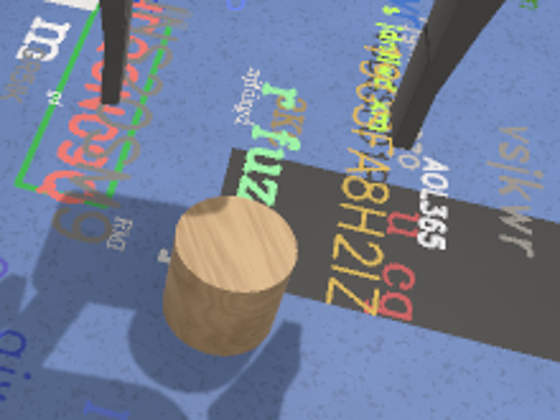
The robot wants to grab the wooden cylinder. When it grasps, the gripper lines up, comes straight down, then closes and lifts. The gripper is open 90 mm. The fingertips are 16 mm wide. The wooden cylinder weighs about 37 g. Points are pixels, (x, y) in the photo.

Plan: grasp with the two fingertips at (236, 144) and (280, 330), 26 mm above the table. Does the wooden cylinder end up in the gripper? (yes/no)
yes
